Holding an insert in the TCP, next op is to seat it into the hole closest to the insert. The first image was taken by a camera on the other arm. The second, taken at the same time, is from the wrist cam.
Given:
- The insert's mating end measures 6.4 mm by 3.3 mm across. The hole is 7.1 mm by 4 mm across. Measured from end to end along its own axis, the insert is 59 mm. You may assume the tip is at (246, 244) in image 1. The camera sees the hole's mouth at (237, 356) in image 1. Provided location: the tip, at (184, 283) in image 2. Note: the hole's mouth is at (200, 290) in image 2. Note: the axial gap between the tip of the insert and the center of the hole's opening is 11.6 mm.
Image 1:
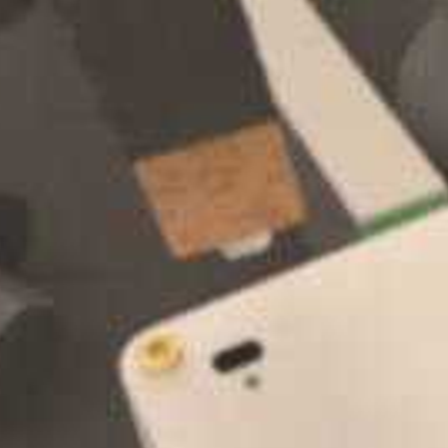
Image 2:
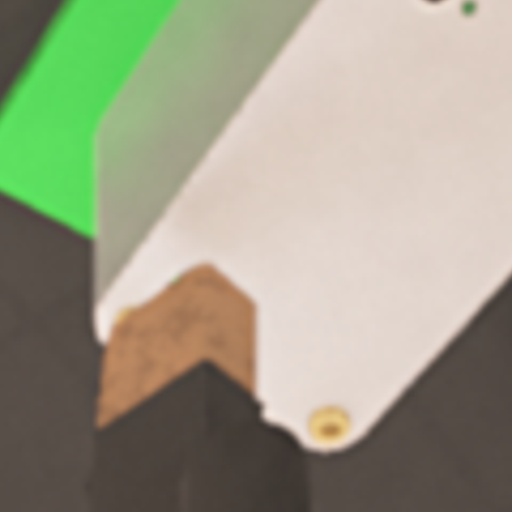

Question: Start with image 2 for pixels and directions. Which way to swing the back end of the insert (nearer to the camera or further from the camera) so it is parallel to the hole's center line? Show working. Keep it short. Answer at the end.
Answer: Tip at (184, 283)
30 mm back along its center line: (175, 459)
If it were straight, that would be at (196, 437)
The difference has a component of 21.8 px further from the camera
At about 7.2 px/mm, that's 21.8 / 7.2 = 3.0 mm
Its back end leans asin(3.0 / 30) = 6° that way, so its tip points nearer to the camera
=> nearer
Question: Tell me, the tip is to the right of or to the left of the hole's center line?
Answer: left
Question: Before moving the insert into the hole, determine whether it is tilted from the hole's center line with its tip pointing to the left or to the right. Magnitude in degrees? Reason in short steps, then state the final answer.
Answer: Tip at (184, 283)
30 mm back along its center line: (175, 459)
If it were straight, that would be at (196, 437)
The difference has a component of 22.8 px to the left
At about 9.31 px/mm, that's 22.8 / 9.31 = 2.4 mm
Its back end leans asin(2.4 / 30) = 5° that way, so its tip points to the right
=> right, 5 deg
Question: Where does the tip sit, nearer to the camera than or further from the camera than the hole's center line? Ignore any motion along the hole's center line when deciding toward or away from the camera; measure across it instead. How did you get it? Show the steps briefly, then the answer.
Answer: Image 2: tip at (184, 283), hole at (200, 290)
Image 1: tip at (246, 244), hole at (237, 356)
Let g be the gap along the axis, d the offset away from image 2's camera, and s the offset to the right in image 2
s ≈ -2.0 mm
In image 2 it looks -1.1 mm out along the axis: 0.55 g + 0.83 d + 0.01 s = -1.1
In image 1 it looks 13.7 mm out along the axis: 0.62 g - 0.61 d - 0.48 s = 13.7
Solving: g = 11.7 mm, d = -9.0 mm
=> nearer
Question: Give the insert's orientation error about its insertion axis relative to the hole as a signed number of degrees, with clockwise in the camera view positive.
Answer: 14°
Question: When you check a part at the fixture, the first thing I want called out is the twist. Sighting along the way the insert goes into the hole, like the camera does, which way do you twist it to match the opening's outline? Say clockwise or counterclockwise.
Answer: counterclockwise
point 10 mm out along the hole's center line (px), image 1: (227, 307)
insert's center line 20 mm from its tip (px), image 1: (204, 137)
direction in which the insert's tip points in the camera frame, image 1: [0.21, 0.61, 0.76]
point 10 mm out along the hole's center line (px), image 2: (204, 334)
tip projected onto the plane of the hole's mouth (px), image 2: (180, 233)
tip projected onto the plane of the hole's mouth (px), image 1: (257, 303)
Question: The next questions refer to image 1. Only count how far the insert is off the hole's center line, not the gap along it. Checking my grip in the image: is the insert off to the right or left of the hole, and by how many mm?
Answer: Right, 3.9 mm
